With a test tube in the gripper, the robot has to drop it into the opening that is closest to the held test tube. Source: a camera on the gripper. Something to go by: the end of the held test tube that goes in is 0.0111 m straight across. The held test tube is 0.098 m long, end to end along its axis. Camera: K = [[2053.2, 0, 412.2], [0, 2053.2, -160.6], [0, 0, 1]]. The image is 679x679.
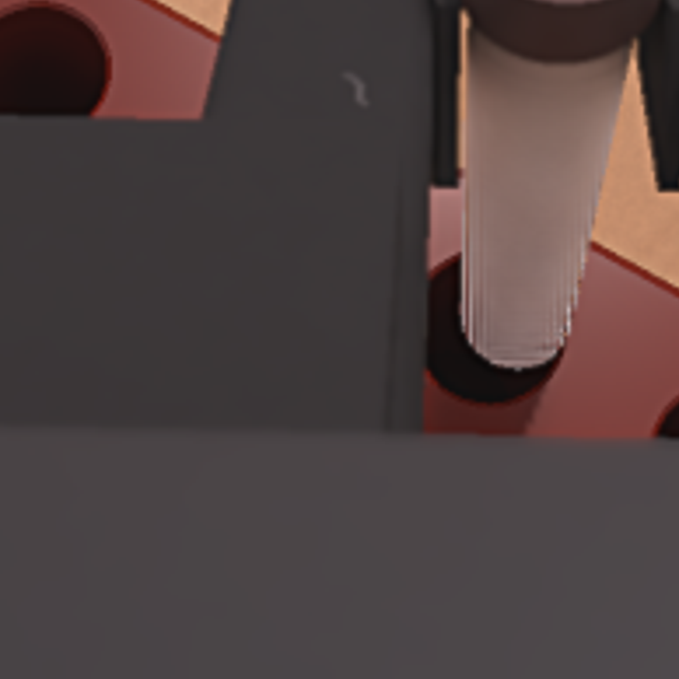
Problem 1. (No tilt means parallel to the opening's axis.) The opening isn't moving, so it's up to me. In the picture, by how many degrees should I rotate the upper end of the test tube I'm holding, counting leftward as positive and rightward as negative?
-5°

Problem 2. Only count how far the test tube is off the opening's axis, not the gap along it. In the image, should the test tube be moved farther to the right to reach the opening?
No

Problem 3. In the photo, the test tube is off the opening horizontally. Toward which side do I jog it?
The left side

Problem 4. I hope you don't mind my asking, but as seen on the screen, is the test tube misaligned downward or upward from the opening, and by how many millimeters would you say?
Upward, 1.1 mm

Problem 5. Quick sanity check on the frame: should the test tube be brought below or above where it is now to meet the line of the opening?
Below
